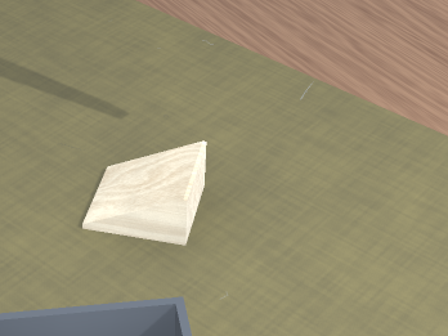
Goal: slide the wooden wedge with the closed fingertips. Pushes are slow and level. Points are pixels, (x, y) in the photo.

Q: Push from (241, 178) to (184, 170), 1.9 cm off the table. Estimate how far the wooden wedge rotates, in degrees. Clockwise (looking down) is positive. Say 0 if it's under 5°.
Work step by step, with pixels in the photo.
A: In the photo, it goes mostly left.
The center of mass is at (158, 193). Projected to the push's height, it's at (159, 180).
The push's line passes above the center of mass.
Pushing left, above the center of mass, turns it counterclockwise.
Answer: -21
